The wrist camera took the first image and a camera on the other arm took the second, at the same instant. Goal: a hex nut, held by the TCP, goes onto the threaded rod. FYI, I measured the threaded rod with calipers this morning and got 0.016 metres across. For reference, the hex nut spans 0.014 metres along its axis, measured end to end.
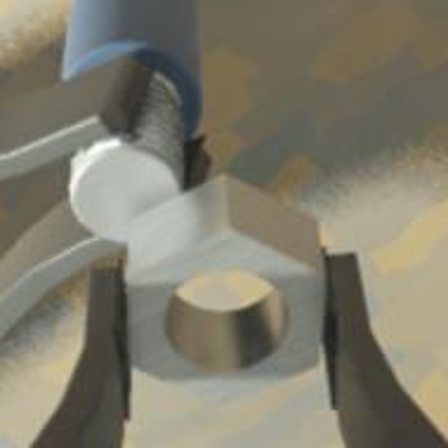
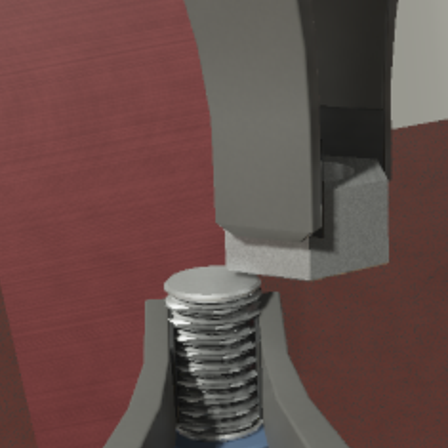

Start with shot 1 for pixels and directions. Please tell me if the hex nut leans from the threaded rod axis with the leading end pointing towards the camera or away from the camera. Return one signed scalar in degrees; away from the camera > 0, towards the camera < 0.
0.5

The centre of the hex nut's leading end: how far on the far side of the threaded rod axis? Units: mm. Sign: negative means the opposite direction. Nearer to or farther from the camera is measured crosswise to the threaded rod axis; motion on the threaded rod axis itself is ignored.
9.9
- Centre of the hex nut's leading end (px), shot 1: (222, 263)
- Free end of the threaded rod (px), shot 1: (126, 197)
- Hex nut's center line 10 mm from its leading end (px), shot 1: (225, 306)
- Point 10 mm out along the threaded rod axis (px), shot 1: (124, 238)
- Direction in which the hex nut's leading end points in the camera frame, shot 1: [0.07, -0.52, 0.85]
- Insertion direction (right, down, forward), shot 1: [0.07, -0.53, 0.84]
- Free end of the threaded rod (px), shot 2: (212, 280)
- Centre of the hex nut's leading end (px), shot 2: (305, 253)
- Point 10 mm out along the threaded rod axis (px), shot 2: (209, 219)
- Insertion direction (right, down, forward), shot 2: [0.07, 0.97, 0.25]
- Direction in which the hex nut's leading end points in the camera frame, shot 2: [0.08, 0.97, 0.25]
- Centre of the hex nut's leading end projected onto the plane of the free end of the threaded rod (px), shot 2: (305, 264)
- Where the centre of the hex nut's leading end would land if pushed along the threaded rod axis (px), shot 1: (222, 255)
